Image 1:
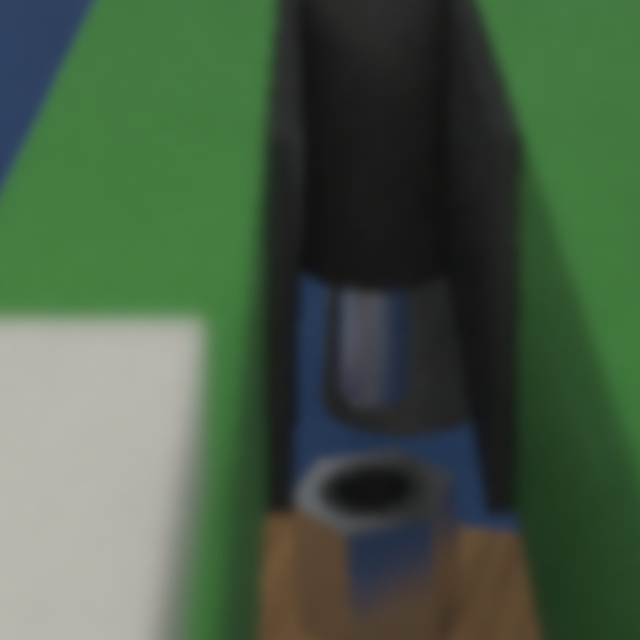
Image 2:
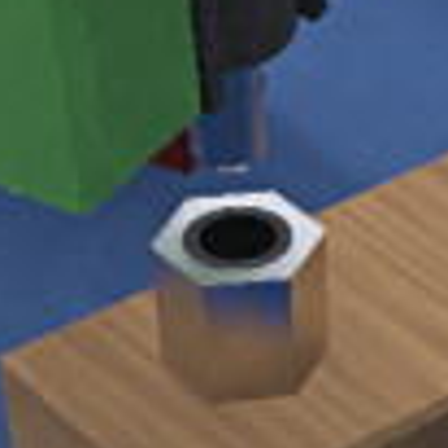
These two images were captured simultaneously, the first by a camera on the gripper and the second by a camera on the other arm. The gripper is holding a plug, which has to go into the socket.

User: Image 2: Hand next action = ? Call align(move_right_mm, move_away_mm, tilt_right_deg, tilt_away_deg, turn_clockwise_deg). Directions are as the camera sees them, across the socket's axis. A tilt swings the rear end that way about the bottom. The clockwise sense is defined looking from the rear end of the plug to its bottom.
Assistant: align(0.1, 0.6, 2, 4, 0)
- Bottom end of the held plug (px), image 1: [373, 397]
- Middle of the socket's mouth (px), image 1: [372, 488]
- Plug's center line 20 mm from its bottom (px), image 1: [374, 152]
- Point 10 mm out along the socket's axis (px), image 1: [364, 370]
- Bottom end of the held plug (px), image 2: [230, 155]
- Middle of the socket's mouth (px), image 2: [238, 237]
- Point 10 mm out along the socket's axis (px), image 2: [230, 123]
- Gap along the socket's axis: 8 mm
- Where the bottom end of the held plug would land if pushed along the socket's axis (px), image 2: [236, 242]
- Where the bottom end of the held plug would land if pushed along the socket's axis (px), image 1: [379, 487]
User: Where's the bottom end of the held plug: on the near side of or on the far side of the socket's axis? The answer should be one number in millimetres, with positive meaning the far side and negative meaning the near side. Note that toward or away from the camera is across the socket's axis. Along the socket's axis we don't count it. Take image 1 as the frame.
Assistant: 0
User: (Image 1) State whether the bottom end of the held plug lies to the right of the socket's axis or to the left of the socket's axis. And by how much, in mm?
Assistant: 1 mm right
